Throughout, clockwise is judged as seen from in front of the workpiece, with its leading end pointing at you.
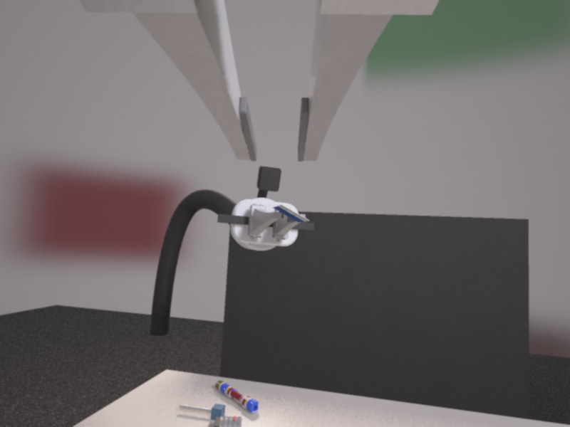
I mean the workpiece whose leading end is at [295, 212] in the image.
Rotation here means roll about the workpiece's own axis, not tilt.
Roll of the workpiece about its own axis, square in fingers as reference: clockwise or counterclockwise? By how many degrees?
23° clockwise
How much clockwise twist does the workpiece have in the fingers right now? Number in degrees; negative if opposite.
23
